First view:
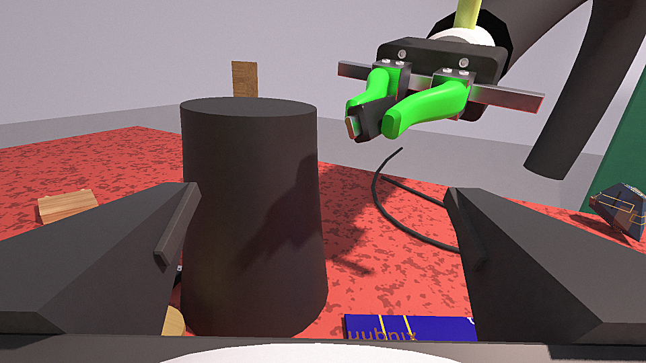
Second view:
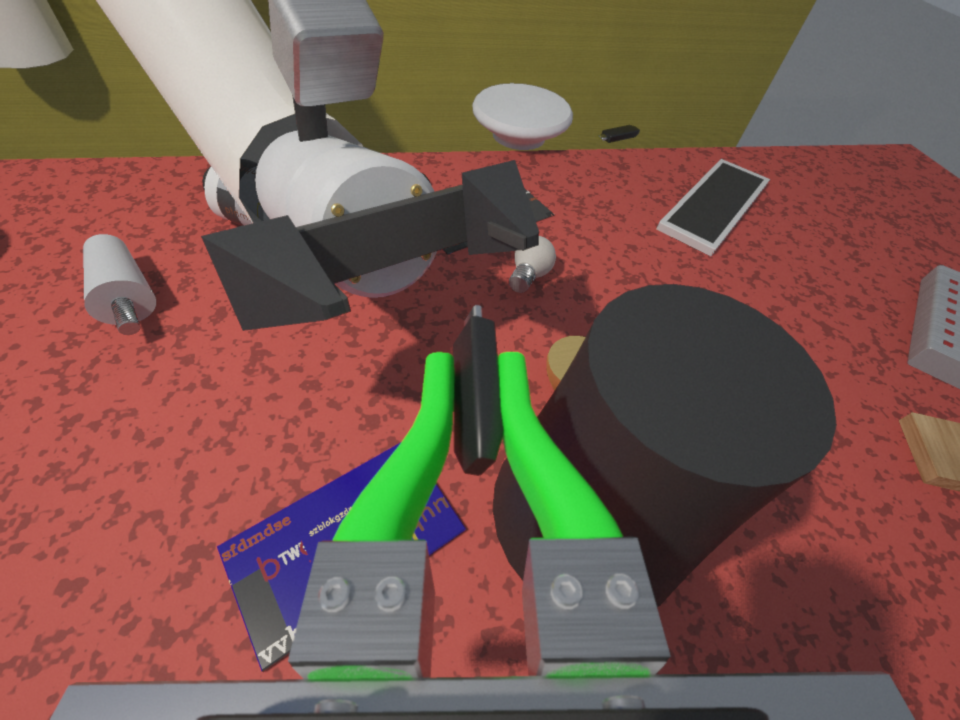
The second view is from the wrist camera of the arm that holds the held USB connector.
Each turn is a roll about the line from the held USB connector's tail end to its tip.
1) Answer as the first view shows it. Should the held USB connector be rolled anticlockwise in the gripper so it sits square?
No
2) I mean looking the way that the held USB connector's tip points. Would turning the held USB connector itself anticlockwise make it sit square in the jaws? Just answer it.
Yes
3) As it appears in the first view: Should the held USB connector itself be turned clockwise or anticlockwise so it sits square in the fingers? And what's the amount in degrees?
Clockwise, 25 deg
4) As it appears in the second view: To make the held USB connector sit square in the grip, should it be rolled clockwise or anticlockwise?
Anticlockwise
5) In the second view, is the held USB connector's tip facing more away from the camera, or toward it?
Away
